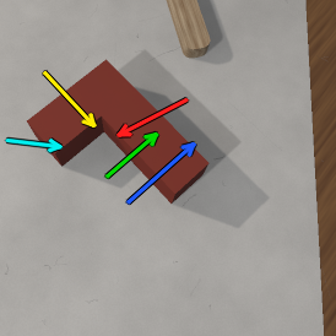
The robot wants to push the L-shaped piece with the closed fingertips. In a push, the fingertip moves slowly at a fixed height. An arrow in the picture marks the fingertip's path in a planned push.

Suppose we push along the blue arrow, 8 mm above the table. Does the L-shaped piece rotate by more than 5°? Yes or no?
Yes
